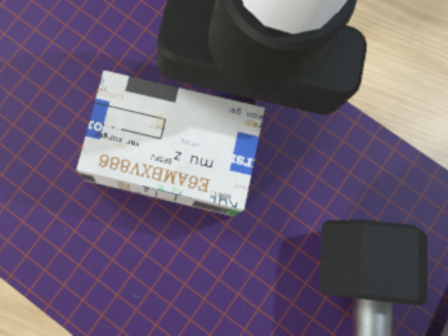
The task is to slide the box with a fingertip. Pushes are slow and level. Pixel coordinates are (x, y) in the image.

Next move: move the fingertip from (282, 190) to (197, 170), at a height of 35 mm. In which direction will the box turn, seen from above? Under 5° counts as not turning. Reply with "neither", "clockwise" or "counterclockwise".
clockwise
